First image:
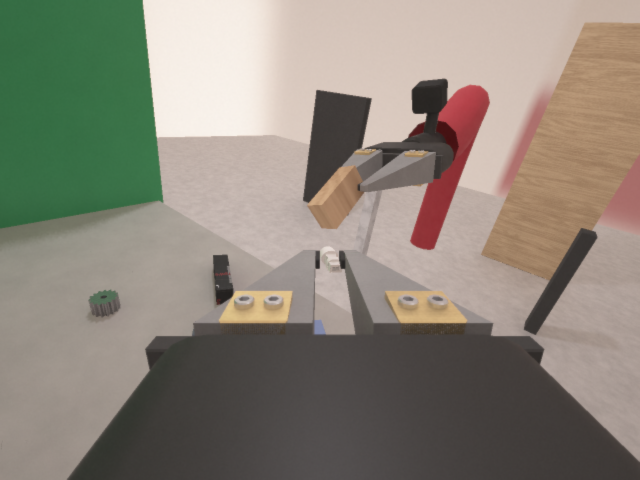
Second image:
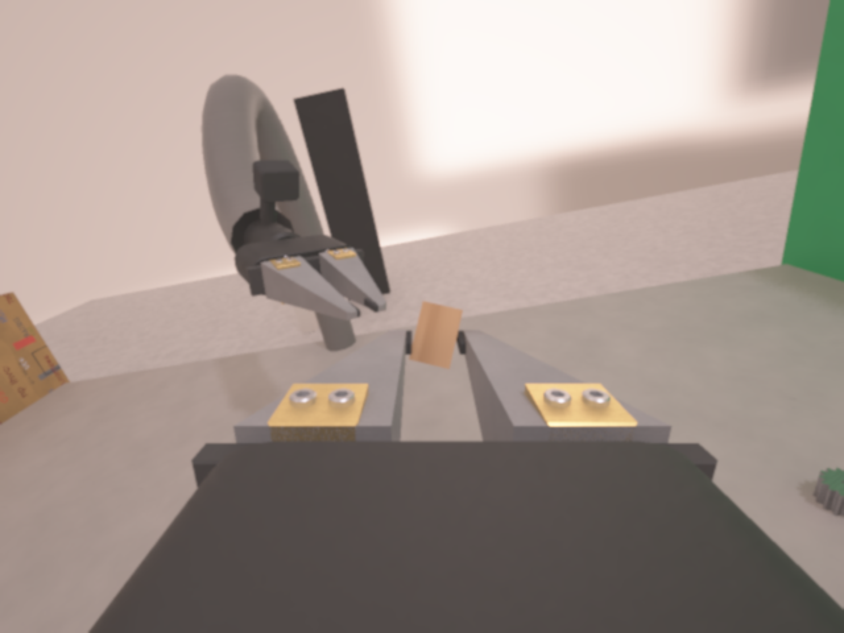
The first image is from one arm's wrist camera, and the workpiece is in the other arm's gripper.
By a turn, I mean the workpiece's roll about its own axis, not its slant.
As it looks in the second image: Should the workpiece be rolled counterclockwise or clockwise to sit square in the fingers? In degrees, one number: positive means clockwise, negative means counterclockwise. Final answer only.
-13
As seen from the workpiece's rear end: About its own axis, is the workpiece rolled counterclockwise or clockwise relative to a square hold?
clockwise
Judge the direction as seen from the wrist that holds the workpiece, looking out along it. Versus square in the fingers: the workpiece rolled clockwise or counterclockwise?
clockwise
